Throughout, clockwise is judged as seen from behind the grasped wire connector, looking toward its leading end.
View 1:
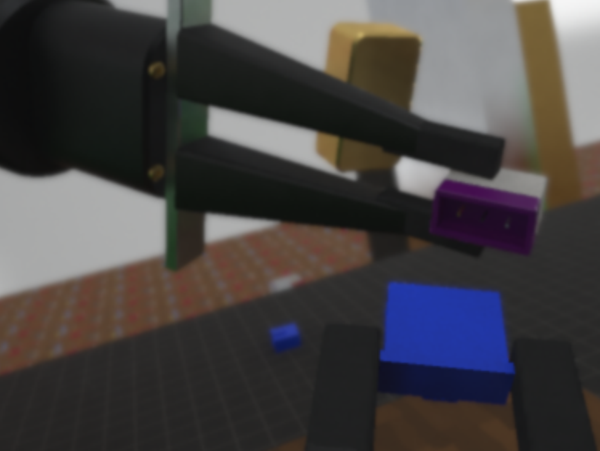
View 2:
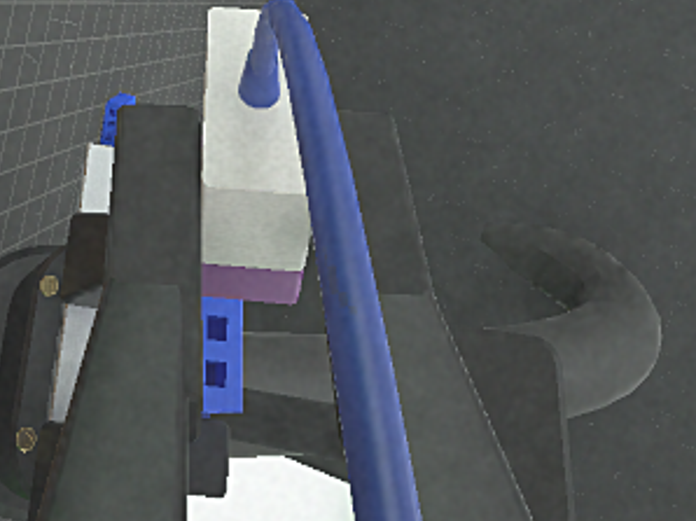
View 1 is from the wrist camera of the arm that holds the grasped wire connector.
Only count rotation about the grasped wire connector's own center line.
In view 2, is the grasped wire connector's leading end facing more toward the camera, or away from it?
toward
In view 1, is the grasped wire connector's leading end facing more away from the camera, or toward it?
away
